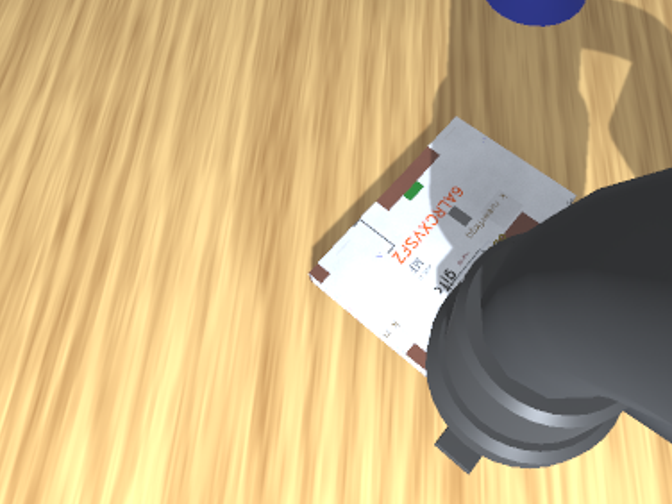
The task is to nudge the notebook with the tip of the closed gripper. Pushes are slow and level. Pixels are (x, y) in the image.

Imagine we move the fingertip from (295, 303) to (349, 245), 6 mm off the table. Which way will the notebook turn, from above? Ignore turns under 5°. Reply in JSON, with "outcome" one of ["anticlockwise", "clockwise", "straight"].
{"outcome": "clockwise"}
